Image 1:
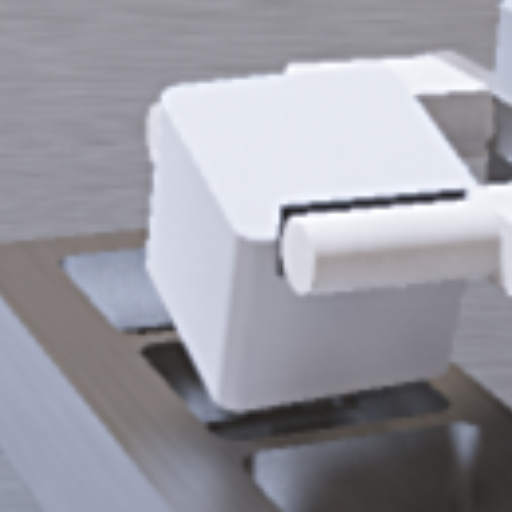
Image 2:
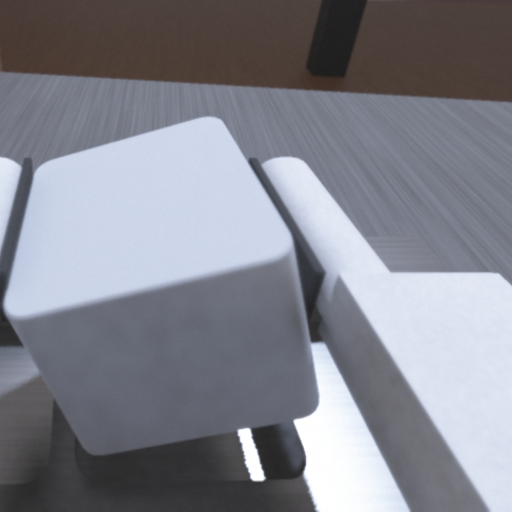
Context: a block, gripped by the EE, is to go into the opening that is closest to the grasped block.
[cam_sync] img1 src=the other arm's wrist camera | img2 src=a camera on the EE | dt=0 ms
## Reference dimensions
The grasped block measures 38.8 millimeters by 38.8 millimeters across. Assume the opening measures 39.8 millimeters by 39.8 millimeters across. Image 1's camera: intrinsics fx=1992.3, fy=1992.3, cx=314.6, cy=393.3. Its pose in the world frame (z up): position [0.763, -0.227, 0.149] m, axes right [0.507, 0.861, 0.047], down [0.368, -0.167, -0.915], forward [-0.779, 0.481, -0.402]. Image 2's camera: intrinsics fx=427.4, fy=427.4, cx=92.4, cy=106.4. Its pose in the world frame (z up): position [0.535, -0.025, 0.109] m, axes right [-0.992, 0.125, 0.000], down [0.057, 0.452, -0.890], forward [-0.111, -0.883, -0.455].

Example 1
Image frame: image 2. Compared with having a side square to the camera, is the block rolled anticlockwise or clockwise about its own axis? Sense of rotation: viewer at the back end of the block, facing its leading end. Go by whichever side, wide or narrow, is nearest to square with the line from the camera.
Clockwise

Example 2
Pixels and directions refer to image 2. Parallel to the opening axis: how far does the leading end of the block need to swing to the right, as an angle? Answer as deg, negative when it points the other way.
-18

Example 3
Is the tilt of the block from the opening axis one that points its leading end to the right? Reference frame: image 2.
Yes

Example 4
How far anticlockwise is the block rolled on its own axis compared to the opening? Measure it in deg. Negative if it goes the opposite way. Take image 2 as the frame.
-1
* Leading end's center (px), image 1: (295, 314)
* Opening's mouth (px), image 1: (292, 376)
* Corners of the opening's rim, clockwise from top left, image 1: (132, 345), (352, 319), (460, 409), (222, 444)
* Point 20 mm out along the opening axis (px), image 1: (297, 258)
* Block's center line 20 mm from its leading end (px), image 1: (311, 213)
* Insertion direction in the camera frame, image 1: [-0.05, 0.91, 0.40]
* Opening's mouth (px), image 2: (173, 360)
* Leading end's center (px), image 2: (177, 326)
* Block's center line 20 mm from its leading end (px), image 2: (150, 250)
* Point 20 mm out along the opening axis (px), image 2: (182, 293)
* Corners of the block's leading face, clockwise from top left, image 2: (84, 272), (245, 233), (330, 415), (78, 460)
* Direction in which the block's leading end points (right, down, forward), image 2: [0.31, 0.87, 0.39]
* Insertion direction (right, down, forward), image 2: [0.00, 0.89, 0.46]
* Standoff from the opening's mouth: 10.7 mm
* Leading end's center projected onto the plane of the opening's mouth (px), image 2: (172, 360)
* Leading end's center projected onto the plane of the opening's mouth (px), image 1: (292, 377)

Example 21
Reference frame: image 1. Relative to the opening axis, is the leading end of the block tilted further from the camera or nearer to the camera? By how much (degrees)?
Further, 18°

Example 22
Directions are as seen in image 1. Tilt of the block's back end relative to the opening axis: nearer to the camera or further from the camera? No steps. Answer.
Nearer
